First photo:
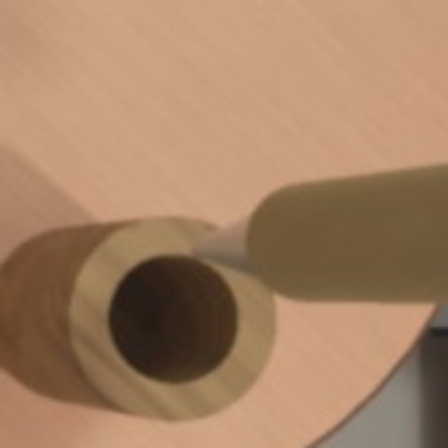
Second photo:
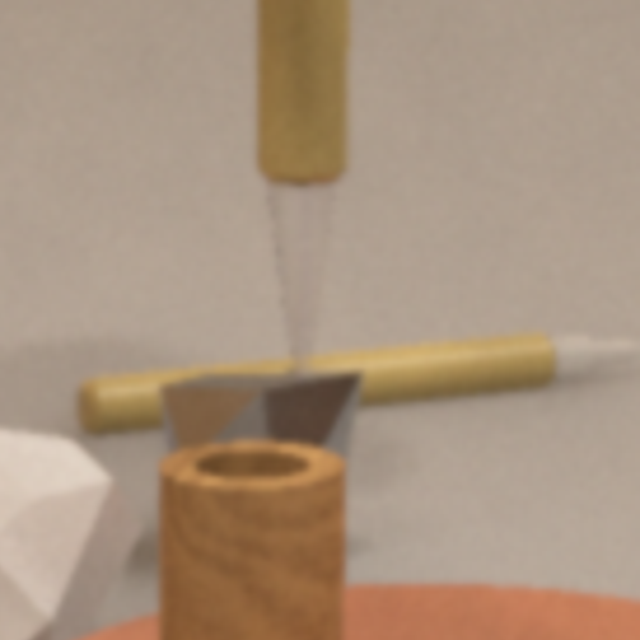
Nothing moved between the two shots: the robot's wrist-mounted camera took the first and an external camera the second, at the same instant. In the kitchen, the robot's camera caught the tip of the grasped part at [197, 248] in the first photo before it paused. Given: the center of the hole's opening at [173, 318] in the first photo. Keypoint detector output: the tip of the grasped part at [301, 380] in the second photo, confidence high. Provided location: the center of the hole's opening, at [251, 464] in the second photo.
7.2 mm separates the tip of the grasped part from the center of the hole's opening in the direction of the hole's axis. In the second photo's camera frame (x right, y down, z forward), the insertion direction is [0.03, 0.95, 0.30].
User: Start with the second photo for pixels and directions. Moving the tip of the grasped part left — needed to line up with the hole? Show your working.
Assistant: Tip at [301, 380], hole at [251, 464]
Gap along the axis ≈ 7.2 mm
Pushed straight in, it lands at [301, 455]
Its miss has a component of 49.5 px right
Scale that way ≈ 10.79 px/mm
Offset = 49.5 / 10.79 = 4.6 mm
Final answer: Yes
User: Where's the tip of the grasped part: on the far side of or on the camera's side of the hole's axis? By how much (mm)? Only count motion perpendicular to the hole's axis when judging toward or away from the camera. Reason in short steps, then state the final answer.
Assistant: The second photo: tip at [301, 380], hole at [251, 464]
The first photo: tip at [197, 248], hole at [173, 318]
Let g be the gap along the axis, d the offset away from the second photo's camera, and s the offset to the right in the second photo
s ≈ 4.6 mm
In the second photo it looks 7.8 mm out along the axis: 0.97 g + 0.25 d = 7.8
In the first photo it looks 1.7 mm out along the axis: 0.34 g - 0.82 d + 0.45 s = 1.7
Solving: g = 7.2 mm, d = 3.4 mm
Final answer: 3.4 mm to the far side
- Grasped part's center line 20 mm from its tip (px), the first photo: [306, 242]
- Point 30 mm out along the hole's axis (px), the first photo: [334, 325]
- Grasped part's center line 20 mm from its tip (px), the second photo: [302, 166]
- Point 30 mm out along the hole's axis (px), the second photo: [251, 142]
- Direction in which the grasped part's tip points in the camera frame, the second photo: [0.03, 0.95, 0.30]
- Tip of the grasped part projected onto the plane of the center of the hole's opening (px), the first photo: [165, 250]
